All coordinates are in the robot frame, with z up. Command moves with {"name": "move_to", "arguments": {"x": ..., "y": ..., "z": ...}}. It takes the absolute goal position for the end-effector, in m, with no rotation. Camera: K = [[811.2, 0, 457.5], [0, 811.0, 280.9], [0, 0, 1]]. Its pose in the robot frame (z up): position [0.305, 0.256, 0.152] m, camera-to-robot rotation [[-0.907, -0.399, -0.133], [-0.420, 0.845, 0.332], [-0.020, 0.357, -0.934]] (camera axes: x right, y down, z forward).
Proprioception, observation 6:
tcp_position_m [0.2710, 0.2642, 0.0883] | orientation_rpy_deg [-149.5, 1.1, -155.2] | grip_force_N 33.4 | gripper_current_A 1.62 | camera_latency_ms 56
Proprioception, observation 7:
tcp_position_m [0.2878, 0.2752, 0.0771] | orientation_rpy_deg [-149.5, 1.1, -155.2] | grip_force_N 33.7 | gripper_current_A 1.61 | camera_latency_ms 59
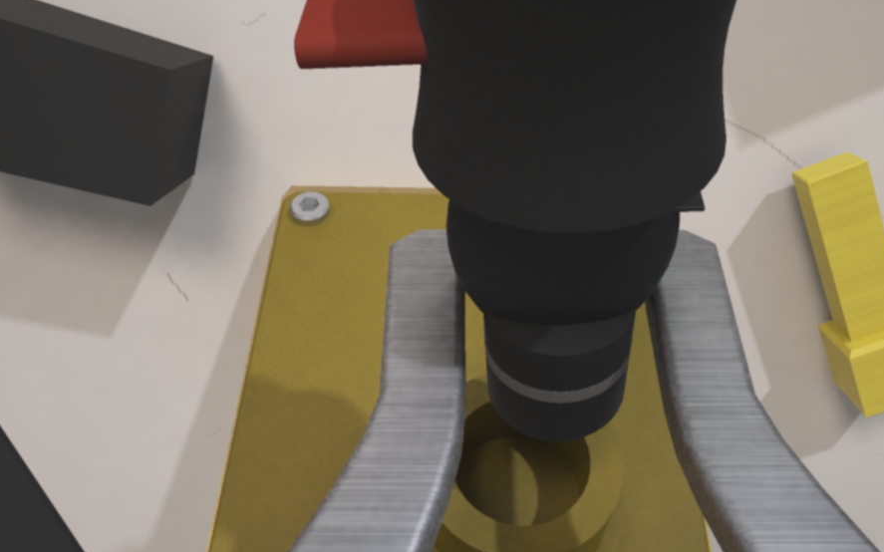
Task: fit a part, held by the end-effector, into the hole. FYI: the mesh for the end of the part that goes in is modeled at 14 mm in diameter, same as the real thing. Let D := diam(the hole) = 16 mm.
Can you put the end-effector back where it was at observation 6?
{"name": "move_to", "arguments": {"x": 0.2710, "y": 0.2642, "z": 0.0883}}
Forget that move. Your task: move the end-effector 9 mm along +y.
{"name": "move_to", "arguments": {"x": 0.2878, "y": 0.2842, "z": 0.0771}}
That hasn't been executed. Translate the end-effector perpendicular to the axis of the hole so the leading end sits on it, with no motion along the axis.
{"name": "move_to", "arguments": {"x": 0.2900, "y": 0.2774, "z": 0.0789}}
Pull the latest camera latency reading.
59 ms
